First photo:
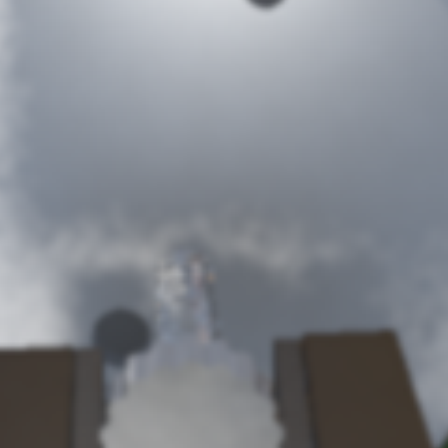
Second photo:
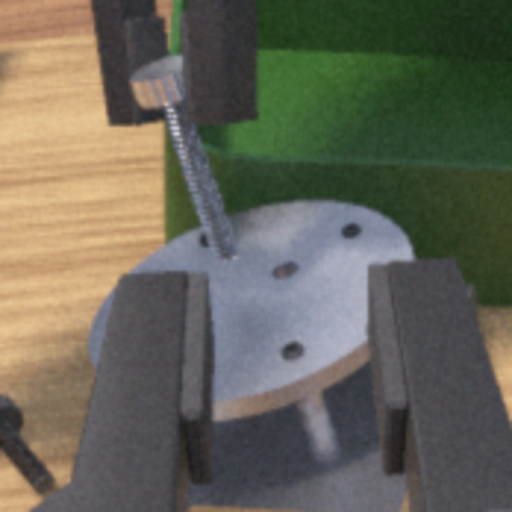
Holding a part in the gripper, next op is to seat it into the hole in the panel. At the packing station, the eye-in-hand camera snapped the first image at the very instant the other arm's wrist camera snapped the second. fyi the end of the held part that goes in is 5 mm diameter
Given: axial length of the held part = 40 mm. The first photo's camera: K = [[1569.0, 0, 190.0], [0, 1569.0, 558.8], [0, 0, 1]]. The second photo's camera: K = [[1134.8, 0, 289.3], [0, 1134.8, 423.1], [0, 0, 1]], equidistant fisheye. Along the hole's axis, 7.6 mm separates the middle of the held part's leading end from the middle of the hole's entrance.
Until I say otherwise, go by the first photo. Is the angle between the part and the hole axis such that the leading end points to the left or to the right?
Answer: left
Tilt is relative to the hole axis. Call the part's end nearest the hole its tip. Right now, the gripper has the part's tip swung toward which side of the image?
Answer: Left
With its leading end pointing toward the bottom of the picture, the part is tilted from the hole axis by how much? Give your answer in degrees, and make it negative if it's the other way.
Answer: -3
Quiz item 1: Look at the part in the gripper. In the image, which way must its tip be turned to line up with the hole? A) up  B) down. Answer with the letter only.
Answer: B
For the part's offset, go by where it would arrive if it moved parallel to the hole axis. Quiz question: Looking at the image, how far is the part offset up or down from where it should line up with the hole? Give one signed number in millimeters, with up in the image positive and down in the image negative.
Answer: +7.8 mm
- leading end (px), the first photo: (184, 276)
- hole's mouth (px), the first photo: (121, 338)
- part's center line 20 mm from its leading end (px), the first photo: (187, 350)
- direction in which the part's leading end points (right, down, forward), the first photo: [-0.02, -0.44, 0.90]
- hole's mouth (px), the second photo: (285, 270)
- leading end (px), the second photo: (226, 256)
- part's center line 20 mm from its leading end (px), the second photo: (195, 165)
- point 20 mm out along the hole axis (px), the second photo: (256, 183)
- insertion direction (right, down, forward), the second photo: [0.27, 0.74, 0.62]
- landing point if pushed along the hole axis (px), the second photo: (238, 288)
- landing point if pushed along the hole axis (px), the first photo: (185, 256)
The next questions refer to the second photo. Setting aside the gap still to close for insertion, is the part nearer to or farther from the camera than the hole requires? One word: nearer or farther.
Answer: nearer
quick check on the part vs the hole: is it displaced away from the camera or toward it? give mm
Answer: toward the camera, 0.7 mm
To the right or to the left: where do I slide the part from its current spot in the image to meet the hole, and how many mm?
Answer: To the right, 9.8 mm
